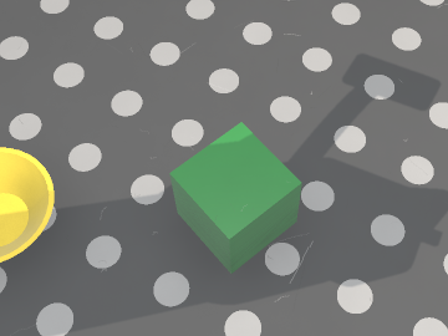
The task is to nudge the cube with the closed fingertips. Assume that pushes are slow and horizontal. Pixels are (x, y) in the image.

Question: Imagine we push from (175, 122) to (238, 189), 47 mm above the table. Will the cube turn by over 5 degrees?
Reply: No
